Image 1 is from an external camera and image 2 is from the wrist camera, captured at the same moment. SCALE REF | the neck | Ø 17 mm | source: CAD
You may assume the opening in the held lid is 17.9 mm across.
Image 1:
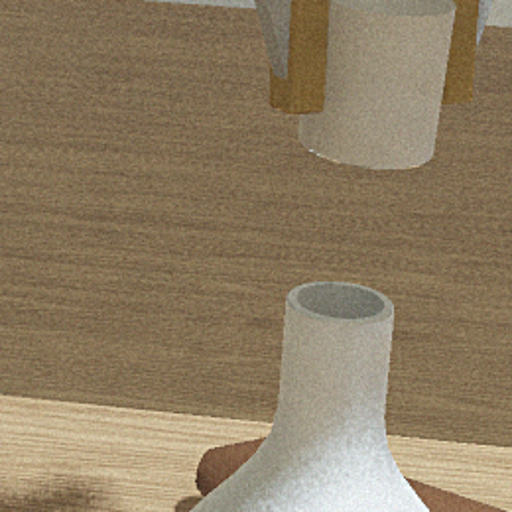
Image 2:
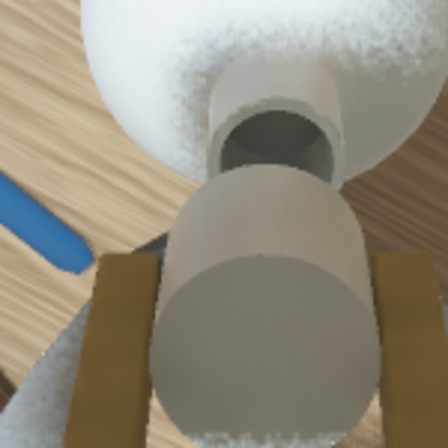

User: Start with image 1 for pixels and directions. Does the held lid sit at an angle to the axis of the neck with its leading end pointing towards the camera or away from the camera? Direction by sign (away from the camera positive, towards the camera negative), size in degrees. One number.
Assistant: 3
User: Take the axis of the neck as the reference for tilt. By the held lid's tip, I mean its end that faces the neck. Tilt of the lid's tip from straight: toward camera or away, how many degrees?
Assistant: Away, 3°
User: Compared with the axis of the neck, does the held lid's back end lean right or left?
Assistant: Right
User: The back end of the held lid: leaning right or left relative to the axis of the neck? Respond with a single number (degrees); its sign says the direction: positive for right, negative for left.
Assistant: 3
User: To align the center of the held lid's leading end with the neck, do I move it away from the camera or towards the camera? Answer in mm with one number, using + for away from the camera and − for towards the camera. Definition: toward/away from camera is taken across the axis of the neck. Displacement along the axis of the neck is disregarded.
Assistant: -0.3
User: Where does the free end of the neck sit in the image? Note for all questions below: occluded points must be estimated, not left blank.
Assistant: (340, 300)
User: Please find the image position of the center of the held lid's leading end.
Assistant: (364, 145)
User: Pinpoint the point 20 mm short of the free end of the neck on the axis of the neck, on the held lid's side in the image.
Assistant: (350, 180)
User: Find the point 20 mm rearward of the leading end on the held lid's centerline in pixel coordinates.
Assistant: (382, 20)
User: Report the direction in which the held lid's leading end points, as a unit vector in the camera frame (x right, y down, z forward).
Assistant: [-0.09, 0.95, 0.29]
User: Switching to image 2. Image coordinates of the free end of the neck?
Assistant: (276, 164)
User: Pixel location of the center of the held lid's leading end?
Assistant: (265, 256)
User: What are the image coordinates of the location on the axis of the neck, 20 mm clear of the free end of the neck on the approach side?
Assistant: (280, 238)
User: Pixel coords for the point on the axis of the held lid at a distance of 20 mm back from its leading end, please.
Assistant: (265, 343)
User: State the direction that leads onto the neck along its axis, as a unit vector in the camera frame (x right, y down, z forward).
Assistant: [-0.01, -0.35, 0.94]
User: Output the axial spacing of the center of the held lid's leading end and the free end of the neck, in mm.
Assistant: 25.7 mm
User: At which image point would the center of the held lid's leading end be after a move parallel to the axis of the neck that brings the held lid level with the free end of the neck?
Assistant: (263, 158)
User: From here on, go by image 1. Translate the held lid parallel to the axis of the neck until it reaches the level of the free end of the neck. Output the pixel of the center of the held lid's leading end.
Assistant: (351, 301)
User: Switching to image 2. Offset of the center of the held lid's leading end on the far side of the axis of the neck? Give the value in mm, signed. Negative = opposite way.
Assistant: -0.8
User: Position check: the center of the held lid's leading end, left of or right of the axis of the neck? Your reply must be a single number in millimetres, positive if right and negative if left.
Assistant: -1.6
